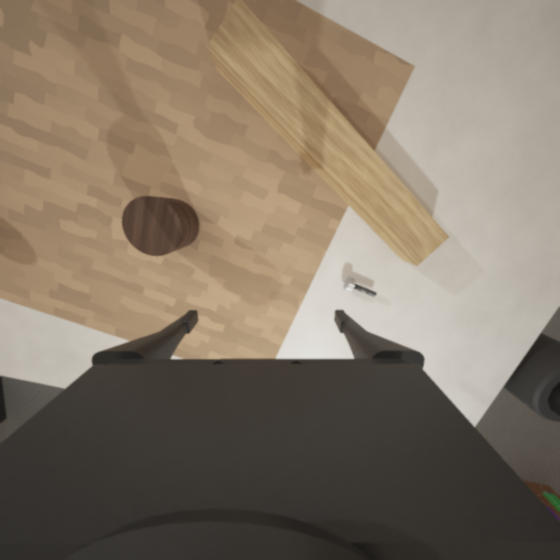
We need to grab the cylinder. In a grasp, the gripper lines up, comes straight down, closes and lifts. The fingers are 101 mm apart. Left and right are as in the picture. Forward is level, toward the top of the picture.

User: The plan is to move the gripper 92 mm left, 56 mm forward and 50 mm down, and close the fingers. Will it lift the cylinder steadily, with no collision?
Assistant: Yes

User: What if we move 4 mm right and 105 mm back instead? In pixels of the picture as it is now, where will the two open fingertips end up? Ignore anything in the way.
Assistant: (215, 423) and (329, 422)

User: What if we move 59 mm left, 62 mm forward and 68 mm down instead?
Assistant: (153, 224) and (260, 224)
